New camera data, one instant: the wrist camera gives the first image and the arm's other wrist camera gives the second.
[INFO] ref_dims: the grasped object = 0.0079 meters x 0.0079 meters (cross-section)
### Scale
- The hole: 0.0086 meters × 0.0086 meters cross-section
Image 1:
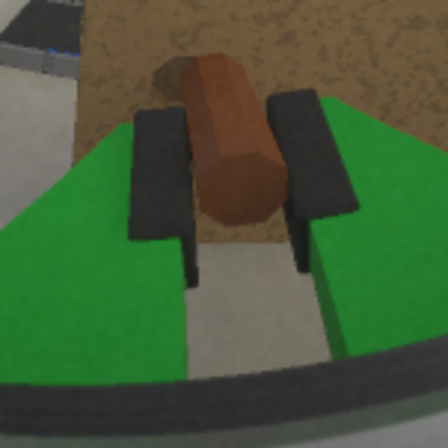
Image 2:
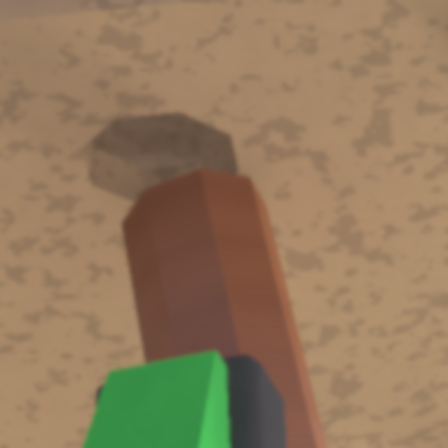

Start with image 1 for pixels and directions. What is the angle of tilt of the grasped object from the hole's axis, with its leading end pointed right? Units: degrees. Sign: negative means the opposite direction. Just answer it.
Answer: -2
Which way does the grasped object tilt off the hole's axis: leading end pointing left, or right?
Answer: left
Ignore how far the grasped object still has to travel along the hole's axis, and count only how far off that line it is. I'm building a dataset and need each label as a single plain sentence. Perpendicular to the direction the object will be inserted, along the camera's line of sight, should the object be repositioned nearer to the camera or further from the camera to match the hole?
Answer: It should be repositioned further from the camera.
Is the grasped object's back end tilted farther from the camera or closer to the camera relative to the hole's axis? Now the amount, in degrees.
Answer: closer, 10 degrees
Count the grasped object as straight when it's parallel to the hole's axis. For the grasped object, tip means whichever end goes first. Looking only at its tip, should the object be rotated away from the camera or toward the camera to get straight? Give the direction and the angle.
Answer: Toward the camera, 10°
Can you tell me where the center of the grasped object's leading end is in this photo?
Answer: (212, 82)
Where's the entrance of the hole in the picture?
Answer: (186, 84)
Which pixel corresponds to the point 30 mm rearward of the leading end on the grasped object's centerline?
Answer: (242, 186)
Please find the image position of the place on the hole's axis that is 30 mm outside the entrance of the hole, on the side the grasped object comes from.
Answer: (195, 229)
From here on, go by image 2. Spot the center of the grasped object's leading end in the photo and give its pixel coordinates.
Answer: (194, 214)
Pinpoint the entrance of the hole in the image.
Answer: (160, 160)
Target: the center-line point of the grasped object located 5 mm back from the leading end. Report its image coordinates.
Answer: (210, 287)
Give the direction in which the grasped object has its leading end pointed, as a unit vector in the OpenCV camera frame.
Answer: [-0.22, -0.71, 0.67]
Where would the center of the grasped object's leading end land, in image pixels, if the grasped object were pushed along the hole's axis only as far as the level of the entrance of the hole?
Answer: (194, 188)
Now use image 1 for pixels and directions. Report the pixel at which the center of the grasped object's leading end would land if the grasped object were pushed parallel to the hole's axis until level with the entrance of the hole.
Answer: (211, 75)
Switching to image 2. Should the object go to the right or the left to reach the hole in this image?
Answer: The left
